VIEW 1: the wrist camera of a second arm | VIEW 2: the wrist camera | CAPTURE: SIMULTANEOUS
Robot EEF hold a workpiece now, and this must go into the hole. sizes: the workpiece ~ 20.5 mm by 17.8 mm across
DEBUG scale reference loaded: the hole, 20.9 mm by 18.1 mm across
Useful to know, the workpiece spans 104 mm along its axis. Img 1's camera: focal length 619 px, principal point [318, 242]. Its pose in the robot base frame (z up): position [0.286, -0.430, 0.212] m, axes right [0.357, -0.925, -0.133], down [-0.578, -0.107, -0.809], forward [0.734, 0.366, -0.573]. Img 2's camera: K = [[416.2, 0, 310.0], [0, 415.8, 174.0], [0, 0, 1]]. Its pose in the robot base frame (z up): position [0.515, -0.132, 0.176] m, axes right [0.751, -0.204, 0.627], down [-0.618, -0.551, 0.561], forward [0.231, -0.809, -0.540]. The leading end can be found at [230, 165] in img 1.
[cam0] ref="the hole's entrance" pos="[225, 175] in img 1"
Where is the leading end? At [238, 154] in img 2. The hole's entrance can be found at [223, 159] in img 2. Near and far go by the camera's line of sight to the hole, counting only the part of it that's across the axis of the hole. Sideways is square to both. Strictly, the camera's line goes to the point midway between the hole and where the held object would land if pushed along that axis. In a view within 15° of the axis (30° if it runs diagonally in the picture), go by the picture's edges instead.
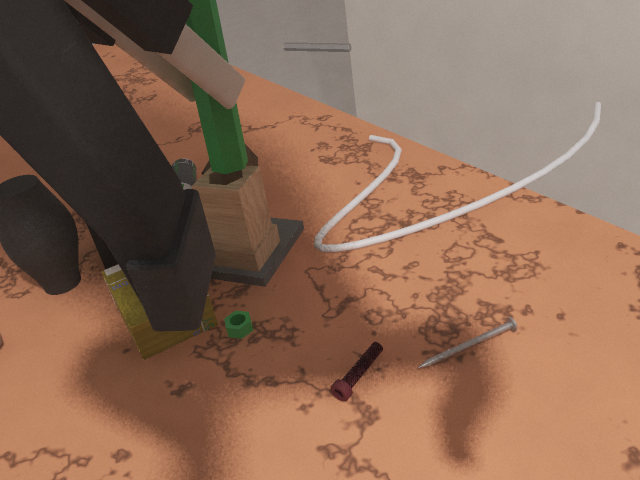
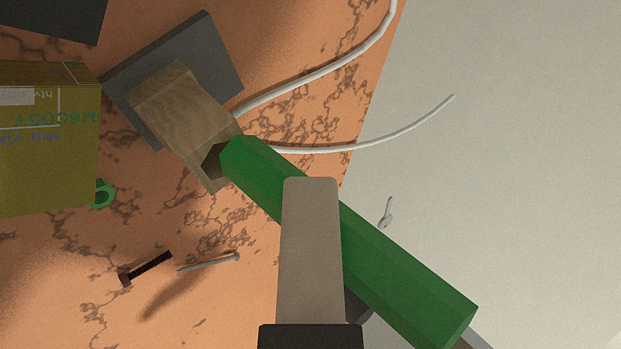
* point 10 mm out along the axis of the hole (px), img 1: [221, 159]
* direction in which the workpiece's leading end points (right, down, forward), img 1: [0.12, 0.85, 0.52]
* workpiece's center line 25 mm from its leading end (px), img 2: [277, 186]
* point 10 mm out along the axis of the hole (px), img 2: [236, 173]
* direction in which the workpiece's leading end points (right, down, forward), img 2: [-0.67, -0.51, 0.54]
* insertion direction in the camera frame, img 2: [-0.63, -0.56, 0.54]
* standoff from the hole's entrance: 2.6 mm
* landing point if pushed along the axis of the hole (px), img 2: [235, 150]
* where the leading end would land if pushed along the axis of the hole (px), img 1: [231, 170]

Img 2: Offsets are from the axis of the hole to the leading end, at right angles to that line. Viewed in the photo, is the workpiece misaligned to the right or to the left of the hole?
Right

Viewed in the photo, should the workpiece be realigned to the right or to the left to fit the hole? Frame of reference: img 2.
Left

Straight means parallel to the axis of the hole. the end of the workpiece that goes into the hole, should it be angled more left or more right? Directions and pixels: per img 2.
right

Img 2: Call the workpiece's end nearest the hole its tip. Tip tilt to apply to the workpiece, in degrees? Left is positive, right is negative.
-4°

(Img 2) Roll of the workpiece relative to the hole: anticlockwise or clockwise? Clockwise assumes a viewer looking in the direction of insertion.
clockwise

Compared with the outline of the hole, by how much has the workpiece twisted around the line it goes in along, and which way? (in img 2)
Clockwise, 15°.

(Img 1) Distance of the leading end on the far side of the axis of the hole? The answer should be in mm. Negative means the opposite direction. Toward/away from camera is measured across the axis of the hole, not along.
+5.1

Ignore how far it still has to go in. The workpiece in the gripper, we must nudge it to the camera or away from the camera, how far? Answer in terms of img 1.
To the camera, 5.1 mm.

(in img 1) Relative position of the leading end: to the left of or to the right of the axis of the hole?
right

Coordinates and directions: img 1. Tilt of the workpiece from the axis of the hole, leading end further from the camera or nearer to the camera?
nearer

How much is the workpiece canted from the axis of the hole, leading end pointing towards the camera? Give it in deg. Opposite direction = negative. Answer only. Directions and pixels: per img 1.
+4
